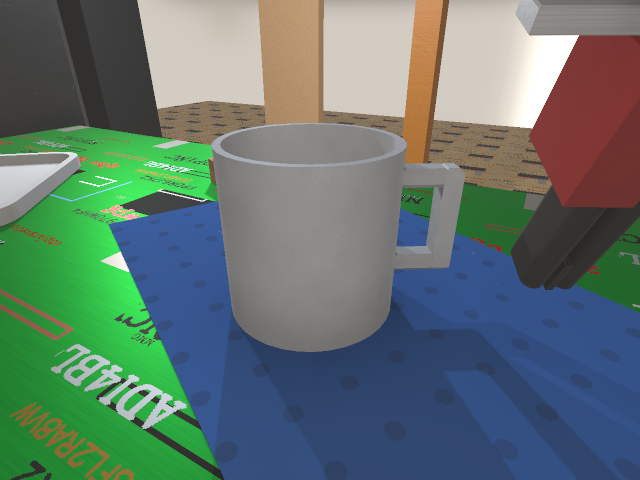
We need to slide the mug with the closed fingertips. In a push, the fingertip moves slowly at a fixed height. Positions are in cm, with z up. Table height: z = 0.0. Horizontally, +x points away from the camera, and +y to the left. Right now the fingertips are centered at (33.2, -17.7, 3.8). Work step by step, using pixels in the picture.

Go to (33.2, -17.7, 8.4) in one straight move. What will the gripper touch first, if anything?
Path of the gripper's tip: (539, 267) to (574, 155)
Height above the table: 3.8 cm to 8.4 cm
Nothing is in the way.
Answer: Nothing
